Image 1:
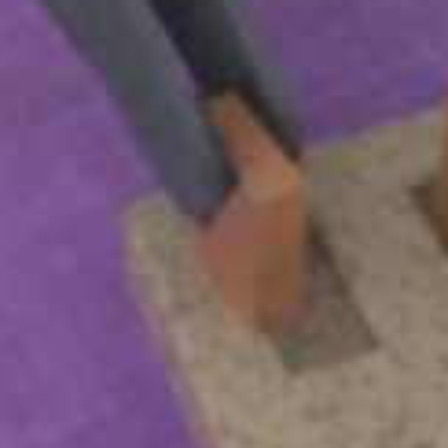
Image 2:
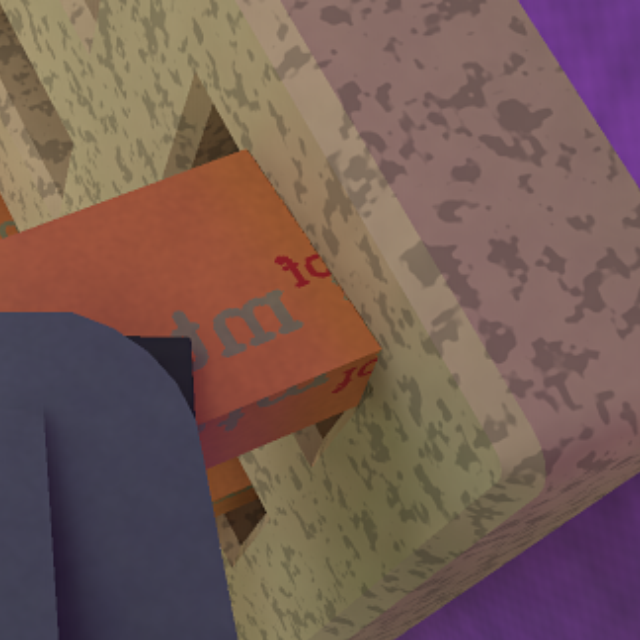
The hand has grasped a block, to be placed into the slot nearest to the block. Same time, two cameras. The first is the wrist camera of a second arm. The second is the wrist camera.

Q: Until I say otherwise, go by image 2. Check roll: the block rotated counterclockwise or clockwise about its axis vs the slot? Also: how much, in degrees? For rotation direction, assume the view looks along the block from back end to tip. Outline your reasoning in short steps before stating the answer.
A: Across its tip, its midline runs from (241, 181) to (371, 377)
Matched to the slot, that would run from (244, 169) to (366, 386)
So it's rolled about 9° counterclockwise
Answer: 9° counterclockwise
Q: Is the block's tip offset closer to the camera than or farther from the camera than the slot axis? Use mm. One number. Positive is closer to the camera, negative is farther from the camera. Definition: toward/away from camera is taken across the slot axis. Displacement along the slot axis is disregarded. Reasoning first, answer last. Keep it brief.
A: Image 2: tip at (303, 275), slot at (255, 277)
Image 1: tip at (244, 282), slot at (303, 287)
Let g be the gap along the axis, d the offset away from image 2's camera, and s the offset downward in image 2
s ≈ 1.3 mm
In image 2 it looks -3.5 mm out along the axis: 0.92 g + 0.39 d = -3.5
In image 1 it looks -9.4 mm across the axis (right is positive): 0.99 d - 0.12 s = -9.4
Solving: g = 0.2 mm, d = -9.3 mm
Answer: 9.3
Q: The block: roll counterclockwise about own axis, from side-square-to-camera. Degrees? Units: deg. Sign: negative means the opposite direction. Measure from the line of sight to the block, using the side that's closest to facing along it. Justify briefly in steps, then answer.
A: Across its tip, its midline runs from (241, 181) to (371, 377)
Square to the camera, that would run from (257, 153) to (349, 397)
So it's rolled about 28° counterclockwise
Answer: 28
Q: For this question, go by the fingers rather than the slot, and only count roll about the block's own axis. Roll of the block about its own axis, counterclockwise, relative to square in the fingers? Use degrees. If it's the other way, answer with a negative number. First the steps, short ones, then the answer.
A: Across its tip, its midline runs from (241, 181) to (371, 377)
Square in the fingers, that would run from (241, 181) to (371, 377)
So it's rolled about 0°
Answer: 0
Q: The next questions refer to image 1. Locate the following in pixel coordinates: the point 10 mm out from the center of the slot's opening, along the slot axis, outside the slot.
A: (305, 249)
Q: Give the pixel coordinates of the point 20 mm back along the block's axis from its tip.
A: (244, 202)
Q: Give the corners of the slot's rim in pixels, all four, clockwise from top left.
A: (228, 239), (311, 212), (381, 339), (293, 370)
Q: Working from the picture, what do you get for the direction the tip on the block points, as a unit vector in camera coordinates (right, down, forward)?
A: [-0.03, 0.67, 0.74]
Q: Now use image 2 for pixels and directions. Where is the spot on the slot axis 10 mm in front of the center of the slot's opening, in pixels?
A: (148, 319)
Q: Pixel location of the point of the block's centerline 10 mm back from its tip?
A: (189, 321)
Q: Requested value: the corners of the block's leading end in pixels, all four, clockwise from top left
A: (248, 147), (384, 348), (359, 404), (234, 212)
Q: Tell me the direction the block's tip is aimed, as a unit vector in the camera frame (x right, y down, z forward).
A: [0.90, -0.37, 0.22]
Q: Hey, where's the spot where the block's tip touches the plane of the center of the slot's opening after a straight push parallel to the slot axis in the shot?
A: (305, 275)
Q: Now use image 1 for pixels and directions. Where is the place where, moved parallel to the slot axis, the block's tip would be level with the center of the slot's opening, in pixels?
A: (244, 283)
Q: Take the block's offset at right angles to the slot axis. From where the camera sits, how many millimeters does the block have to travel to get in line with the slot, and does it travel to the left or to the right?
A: 9.4 mm, to the right
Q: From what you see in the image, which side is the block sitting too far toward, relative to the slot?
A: The left
